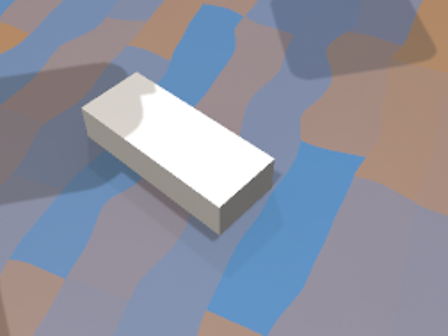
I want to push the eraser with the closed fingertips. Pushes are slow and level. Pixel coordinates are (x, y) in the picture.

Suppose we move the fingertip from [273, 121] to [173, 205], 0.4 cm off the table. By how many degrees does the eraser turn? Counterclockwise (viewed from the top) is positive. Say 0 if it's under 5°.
-54
